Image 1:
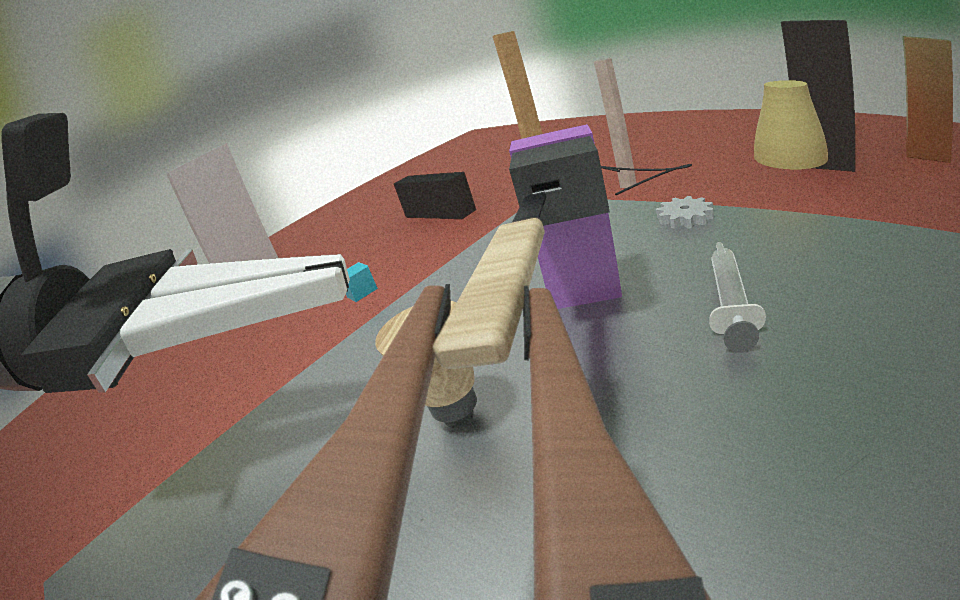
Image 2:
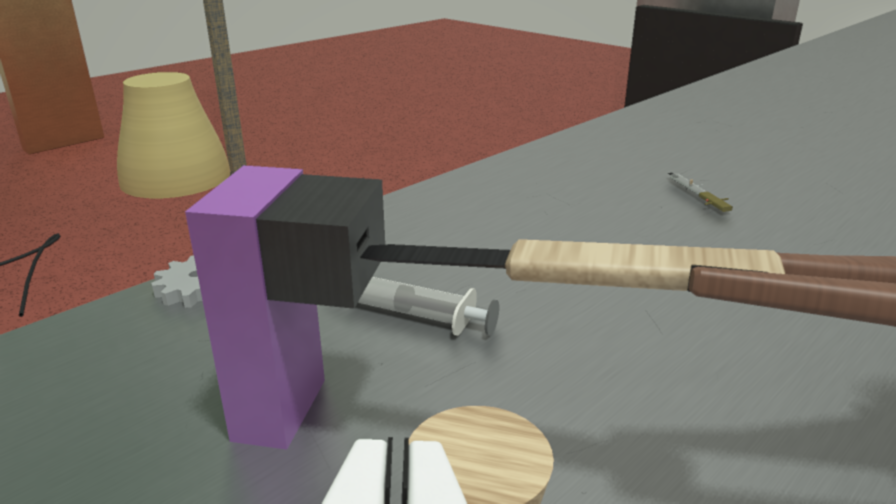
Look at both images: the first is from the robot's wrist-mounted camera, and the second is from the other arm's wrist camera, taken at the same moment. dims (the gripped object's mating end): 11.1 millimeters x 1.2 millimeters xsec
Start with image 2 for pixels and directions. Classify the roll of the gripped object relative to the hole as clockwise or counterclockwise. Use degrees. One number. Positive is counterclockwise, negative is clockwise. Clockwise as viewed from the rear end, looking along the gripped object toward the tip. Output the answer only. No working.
2

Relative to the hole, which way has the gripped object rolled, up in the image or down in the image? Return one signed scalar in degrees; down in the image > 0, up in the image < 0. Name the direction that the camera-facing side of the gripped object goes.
2

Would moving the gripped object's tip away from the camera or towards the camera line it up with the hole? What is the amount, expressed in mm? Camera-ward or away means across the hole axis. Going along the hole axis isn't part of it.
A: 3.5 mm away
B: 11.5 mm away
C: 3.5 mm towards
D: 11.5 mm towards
A

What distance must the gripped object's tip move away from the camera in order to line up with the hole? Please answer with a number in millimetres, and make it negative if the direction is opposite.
3.5

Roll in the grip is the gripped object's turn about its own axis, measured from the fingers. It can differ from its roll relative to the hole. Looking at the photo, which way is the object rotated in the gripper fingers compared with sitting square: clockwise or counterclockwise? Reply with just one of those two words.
counterclockwise

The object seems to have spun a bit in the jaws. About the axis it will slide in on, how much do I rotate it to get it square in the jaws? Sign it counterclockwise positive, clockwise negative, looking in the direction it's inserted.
-17°

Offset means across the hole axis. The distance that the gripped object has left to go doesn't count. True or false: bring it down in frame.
False

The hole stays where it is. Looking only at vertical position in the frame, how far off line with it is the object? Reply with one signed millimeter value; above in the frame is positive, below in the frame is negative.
-3.8 mm

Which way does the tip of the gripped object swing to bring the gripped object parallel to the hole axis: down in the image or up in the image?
Up

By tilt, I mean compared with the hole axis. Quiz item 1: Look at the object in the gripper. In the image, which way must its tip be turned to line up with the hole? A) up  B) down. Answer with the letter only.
A

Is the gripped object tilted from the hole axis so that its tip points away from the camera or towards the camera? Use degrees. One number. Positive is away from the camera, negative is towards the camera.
7

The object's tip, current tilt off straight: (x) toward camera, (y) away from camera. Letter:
y
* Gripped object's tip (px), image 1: [536, 193]
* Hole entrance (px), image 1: [545, 187]
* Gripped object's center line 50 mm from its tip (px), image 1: [522, 227]
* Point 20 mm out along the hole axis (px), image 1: [546, 200]
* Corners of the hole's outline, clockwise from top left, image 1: [530, 186], [558, 180], [560, 187], [532, 193]
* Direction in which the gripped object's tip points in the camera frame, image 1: [0.22, -0.46, 0.86]
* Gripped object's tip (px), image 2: [364, 251]
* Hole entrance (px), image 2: [363, 240]
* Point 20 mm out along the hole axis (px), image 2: [416, 245]
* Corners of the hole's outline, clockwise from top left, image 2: [368, 228], [368, 237], [357, 254], [357, 244]
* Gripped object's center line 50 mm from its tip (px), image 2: [502, 258]
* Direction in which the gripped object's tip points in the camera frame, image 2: [-0.96, -0.05, 0.28]
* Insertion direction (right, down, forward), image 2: [-0.98, -0.08, 0.17]
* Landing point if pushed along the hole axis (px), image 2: [359, 251]
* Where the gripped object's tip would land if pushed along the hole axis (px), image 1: [536, 192]

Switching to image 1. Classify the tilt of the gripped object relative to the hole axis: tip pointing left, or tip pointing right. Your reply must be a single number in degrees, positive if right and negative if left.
6

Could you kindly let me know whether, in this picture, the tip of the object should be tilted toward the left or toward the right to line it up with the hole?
The tip should be tilted toward the left.
